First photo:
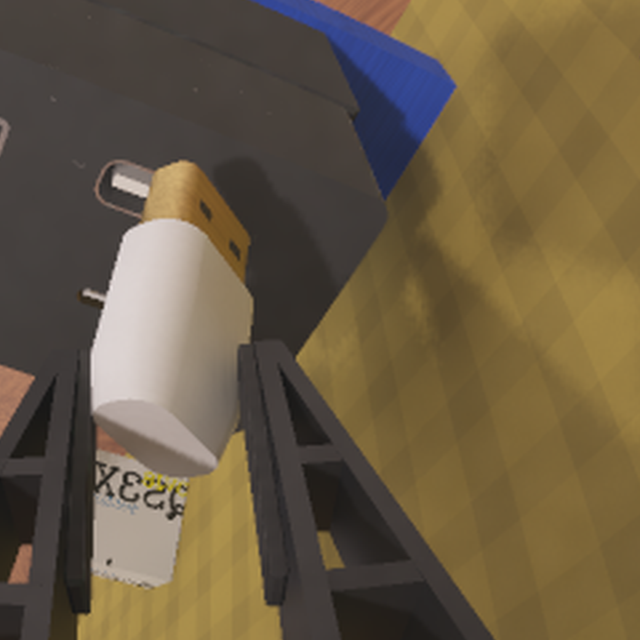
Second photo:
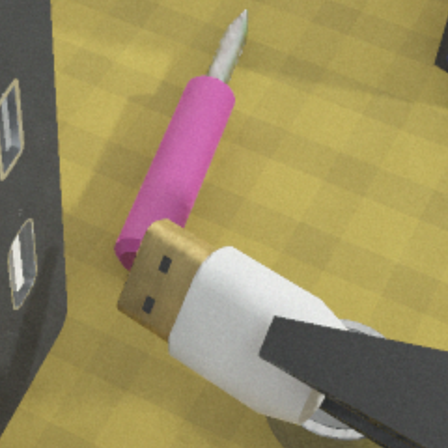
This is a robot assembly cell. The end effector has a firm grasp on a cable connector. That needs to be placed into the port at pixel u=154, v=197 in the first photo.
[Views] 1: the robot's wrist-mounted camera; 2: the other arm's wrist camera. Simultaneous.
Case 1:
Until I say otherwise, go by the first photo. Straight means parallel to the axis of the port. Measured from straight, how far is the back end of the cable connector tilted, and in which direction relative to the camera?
13°, away from the camera
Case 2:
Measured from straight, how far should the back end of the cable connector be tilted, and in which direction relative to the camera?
13°, toward the camera
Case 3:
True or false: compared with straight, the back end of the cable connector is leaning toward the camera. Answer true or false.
false
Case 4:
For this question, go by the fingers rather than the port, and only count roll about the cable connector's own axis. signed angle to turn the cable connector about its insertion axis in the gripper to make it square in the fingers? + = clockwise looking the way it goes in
+31°
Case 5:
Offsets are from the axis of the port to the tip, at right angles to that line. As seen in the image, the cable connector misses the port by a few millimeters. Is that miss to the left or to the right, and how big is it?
To the right, 6.2 mm
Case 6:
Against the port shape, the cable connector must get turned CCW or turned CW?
CCW
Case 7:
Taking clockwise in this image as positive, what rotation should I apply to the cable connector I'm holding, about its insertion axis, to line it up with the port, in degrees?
-36°
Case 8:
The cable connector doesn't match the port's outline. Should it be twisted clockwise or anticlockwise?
anticlockwise
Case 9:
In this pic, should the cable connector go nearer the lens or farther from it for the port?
Farther
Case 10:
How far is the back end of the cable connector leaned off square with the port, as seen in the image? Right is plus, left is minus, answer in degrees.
-8°
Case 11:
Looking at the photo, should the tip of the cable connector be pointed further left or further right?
It should be pointed further left.
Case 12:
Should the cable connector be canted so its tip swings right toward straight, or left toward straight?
Left
